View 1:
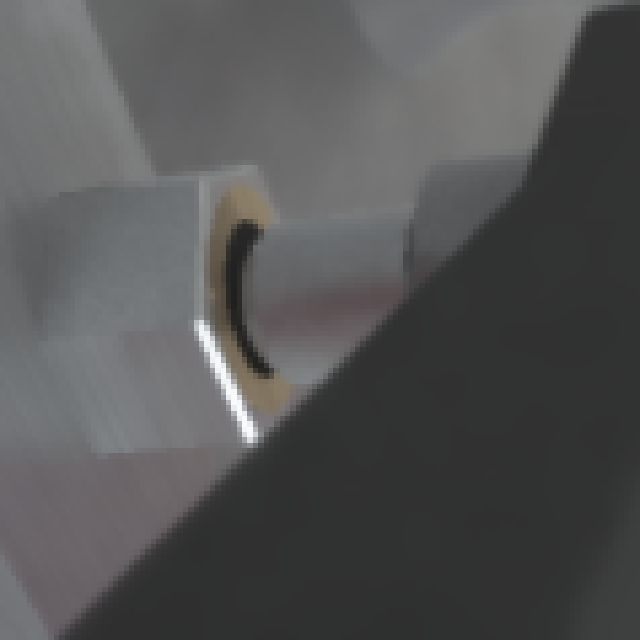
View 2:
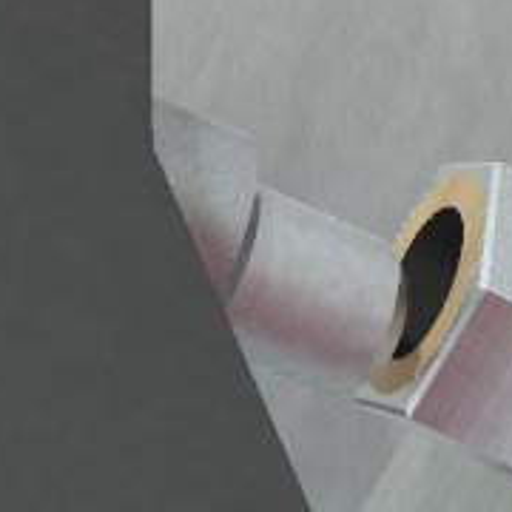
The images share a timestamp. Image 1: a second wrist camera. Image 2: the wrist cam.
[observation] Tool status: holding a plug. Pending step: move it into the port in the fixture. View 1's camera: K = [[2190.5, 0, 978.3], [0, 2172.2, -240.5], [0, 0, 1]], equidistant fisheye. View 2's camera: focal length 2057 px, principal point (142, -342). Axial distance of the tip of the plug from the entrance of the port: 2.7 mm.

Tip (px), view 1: (265, 304)
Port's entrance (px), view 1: (256, 298)
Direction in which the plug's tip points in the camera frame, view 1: [-0.99, 0.16, 0.06]
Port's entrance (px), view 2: (422, 282)
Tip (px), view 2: (379, 328)
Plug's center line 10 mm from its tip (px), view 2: (251, 272)
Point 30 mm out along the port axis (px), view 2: (45, 101)
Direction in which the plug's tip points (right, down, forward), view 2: [0.89, 0.43, 0.15]
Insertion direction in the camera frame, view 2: [0.89, 0.45, 0.11]
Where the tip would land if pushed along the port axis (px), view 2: (413, 344)
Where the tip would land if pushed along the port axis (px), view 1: (230, 308)
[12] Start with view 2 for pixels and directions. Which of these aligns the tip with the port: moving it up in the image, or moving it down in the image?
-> Up
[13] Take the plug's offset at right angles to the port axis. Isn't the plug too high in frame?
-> No
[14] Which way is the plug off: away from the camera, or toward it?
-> toward
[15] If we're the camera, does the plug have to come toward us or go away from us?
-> away from us
